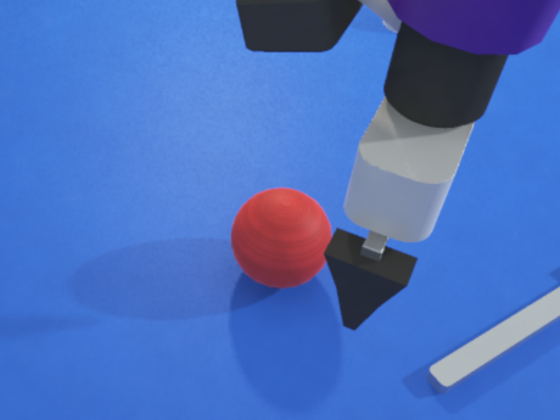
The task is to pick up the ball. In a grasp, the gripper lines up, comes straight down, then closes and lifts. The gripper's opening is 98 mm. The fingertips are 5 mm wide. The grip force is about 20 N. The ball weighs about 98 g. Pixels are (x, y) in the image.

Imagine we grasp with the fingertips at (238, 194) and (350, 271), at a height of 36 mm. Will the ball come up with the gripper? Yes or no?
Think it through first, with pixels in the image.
Way in: clear.
The fingers overlap it by 31 mm from their tips.
Width at the pads: 66 mm
Once gripped, the pads press on it about 20° from head-on.
Weight: about 98 g
Center of mass: (280, 237), 9 mm horizontally from the middle of where it's gripped
The pads can hold that.
Answer: Yes
